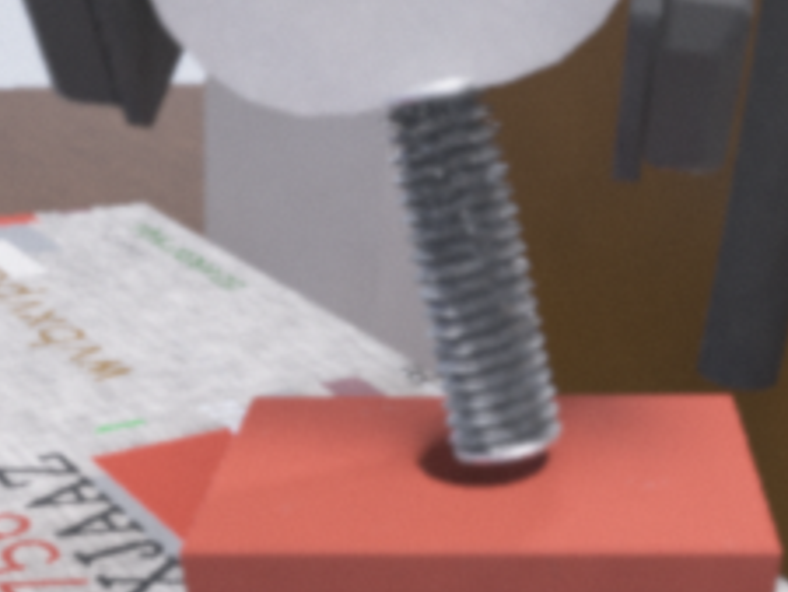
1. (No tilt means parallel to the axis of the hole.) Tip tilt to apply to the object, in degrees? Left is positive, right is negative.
+11°

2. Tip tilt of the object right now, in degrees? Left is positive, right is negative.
-11°

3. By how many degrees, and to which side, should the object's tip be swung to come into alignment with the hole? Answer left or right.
11 degrees, left

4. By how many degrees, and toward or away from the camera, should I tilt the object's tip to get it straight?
9 degrees, away from the camera.

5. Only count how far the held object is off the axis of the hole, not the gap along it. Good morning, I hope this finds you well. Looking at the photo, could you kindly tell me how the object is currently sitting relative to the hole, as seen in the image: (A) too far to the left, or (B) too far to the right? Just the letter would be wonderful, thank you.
B
